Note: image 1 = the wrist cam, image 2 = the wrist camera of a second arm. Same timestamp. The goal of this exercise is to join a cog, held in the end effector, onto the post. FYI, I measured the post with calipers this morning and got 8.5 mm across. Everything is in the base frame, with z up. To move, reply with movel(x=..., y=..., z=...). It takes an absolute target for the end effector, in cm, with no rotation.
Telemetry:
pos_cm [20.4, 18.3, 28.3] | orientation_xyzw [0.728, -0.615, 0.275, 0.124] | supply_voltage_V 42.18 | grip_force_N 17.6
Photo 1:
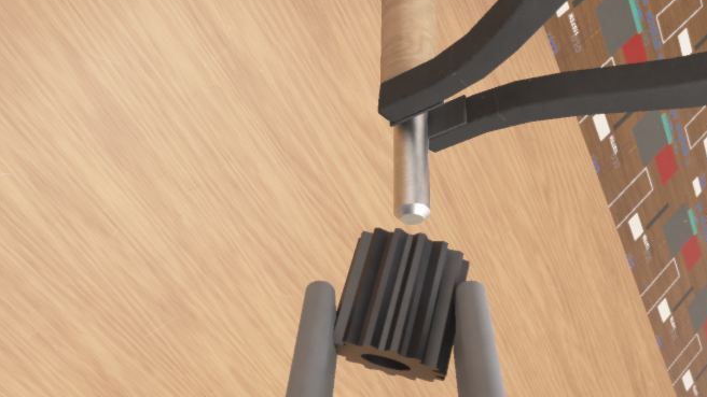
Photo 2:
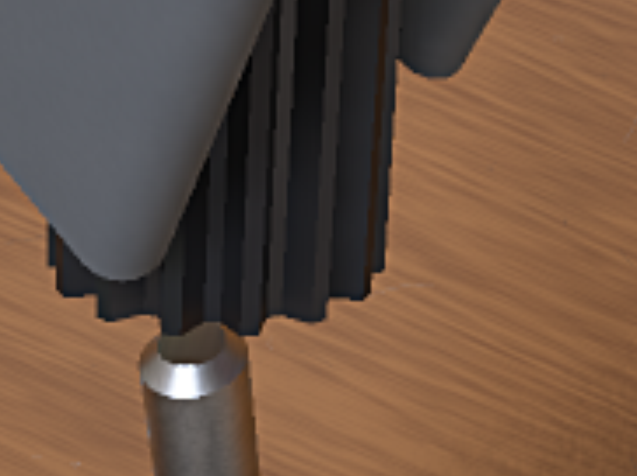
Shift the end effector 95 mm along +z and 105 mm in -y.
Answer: movel(x=20.4, y=7.8, z=37.8)
